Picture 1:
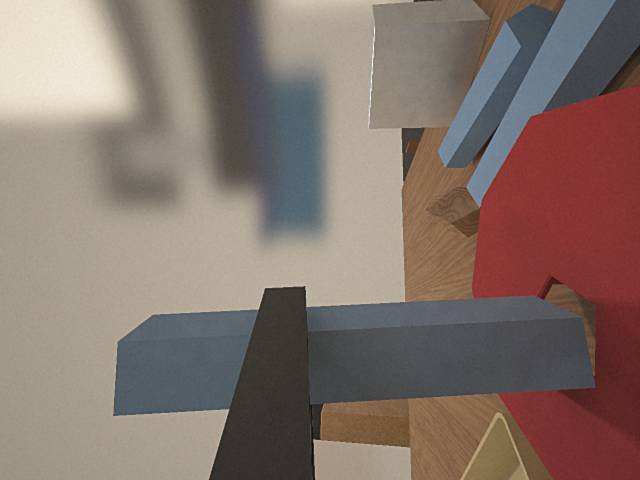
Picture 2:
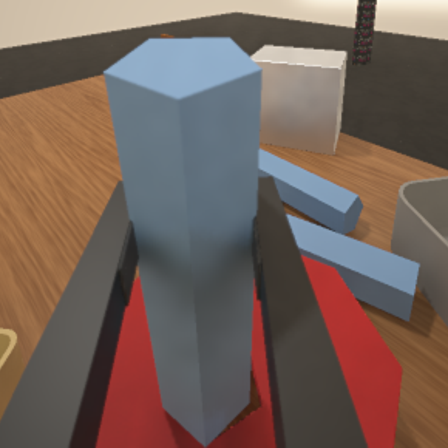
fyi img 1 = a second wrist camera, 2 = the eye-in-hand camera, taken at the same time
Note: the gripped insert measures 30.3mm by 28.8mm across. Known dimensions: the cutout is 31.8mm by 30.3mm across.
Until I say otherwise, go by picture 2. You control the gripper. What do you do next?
Tilt the gripped insert's back end 8° away from the viewer, pivoting on its tip. Roll it 9° clockwise, as seen from its back end. Shift the gripped insert 5 mm to the right and 3 mm away from the viewer. Then push it straight in.
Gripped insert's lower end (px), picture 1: (552, 343)
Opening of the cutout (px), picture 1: (559, 327)
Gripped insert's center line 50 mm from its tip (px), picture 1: (397, 352)
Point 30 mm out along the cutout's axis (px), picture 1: (462, 323)
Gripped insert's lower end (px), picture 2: (206, 388)
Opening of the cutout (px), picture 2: (218, 383)
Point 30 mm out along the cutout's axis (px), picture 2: (216, 323)
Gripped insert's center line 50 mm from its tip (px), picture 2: (201, 302)
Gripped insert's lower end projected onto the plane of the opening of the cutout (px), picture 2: (206, 392)
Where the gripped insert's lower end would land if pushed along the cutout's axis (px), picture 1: (560, 344)
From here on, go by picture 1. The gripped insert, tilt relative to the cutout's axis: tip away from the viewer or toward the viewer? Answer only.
Away
